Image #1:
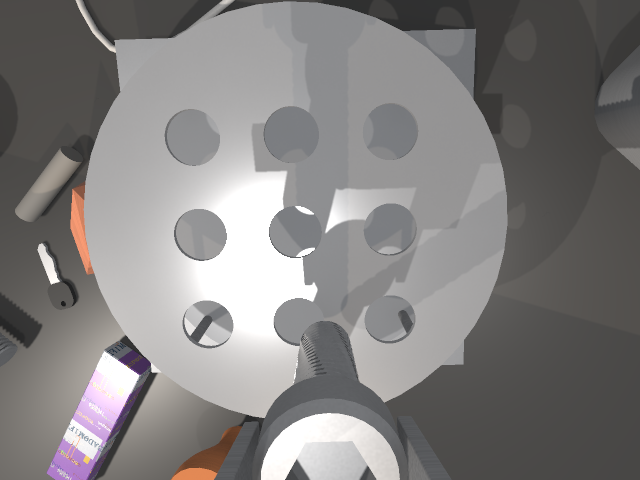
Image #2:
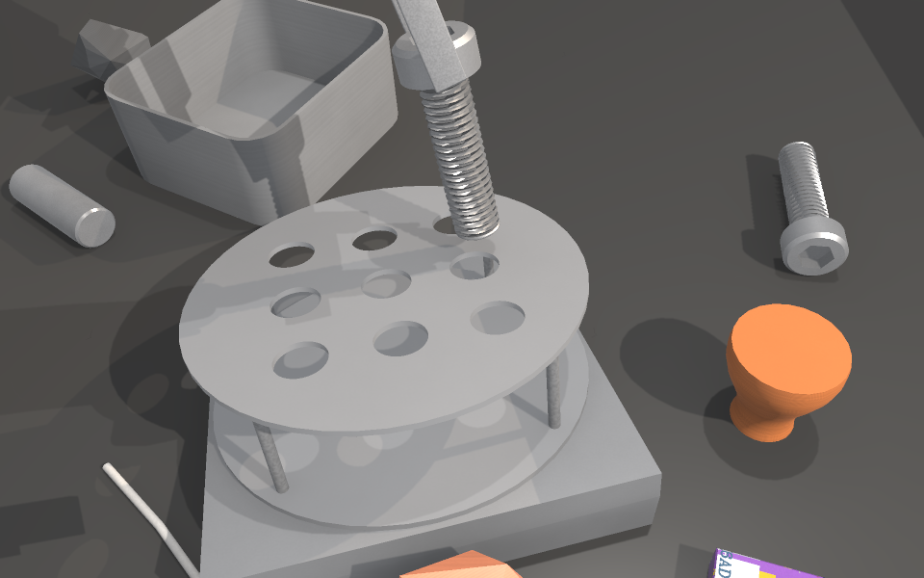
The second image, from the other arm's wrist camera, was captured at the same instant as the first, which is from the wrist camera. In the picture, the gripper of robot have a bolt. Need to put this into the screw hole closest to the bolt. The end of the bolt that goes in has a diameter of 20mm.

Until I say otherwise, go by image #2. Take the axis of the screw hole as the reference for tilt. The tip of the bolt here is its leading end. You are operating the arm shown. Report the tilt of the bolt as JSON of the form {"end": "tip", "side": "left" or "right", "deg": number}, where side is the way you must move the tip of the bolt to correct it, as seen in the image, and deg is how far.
{"end": "tip", "side": "left", "deg": 7}
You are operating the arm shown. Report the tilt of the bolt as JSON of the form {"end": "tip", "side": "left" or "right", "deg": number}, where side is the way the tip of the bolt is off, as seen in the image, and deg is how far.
{"end": "tip", "side": "right", "deg": 7}
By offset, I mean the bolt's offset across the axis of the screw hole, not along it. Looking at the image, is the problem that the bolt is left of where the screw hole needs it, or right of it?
It's right of it.
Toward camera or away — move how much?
11 mm toward the camera.
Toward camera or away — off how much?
11 mm away from the camera.
